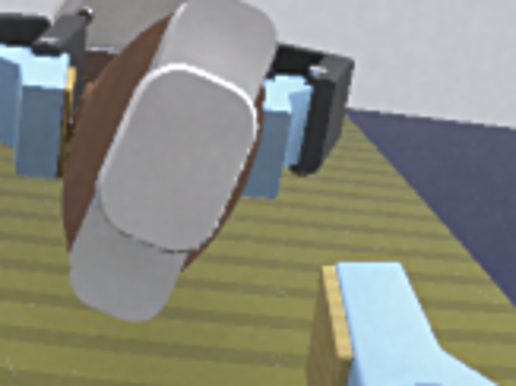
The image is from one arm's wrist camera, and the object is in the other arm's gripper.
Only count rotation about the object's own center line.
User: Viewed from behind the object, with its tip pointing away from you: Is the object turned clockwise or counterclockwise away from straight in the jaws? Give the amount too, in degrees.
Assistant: counterclockwise, 18°
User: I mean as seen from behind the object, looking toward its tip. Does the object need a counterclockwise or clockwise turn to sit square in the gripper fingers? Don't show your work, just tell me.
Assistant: clockwise
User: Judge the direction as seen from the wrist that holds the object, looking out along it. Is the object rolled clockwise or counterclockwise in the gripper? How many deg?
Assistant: counterclockwise, 18°
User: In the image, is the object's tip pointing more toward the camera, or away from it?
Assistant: toward
